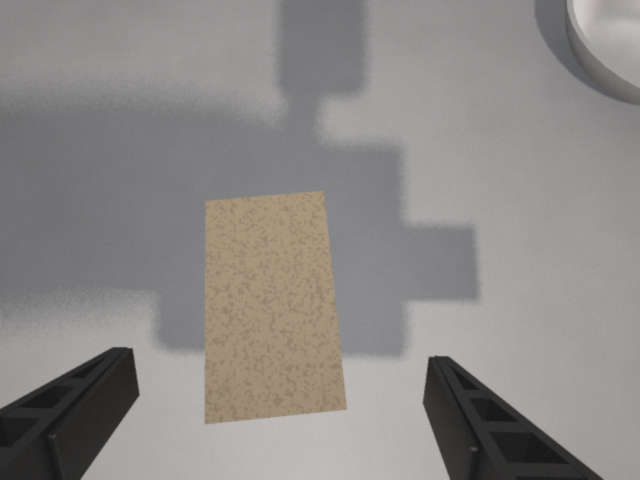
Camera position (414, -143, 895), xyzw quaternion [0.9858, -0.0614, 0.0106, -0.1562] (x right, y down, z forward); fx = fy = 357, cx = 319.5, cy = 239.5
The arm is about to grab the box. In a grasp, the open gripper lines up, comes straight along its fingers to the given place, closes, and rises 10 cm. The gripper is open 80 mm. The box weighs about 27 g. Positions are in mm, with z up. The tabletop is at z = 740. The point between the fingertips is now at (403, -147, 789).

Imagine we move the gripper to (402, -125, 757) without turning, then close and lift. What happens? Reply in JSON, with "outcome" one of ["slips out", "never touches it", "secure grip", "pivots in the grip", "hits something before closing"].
{"outcome": "secure grip"}
